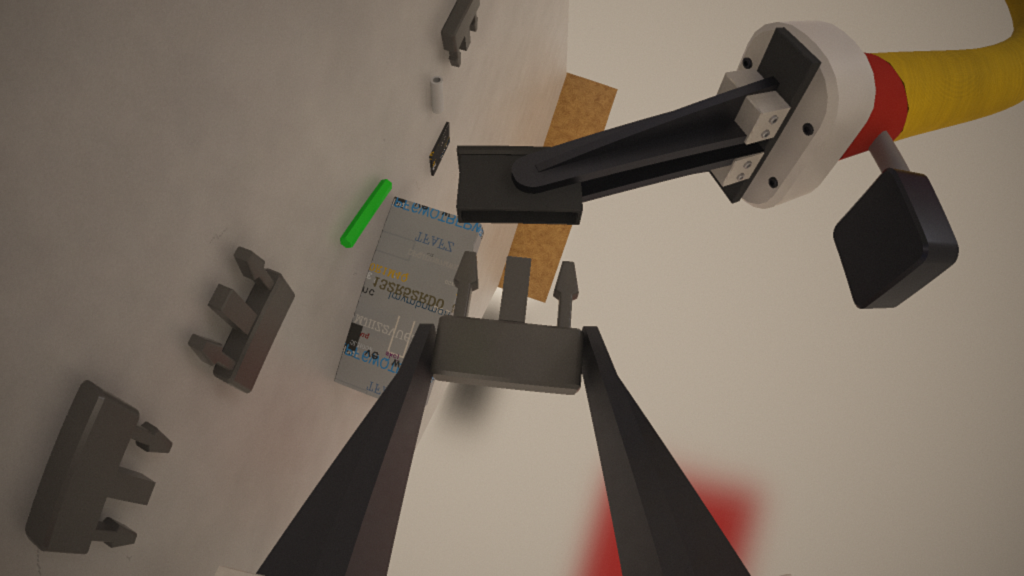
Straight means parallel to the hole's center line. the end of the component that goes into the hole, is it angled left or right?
right

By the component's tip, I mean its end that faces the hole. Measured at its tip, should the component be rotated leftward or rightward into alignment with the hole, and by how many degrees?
Leftward, 5°

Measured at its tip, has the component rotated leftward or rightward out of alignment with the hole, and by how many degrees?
Rightward, 5°
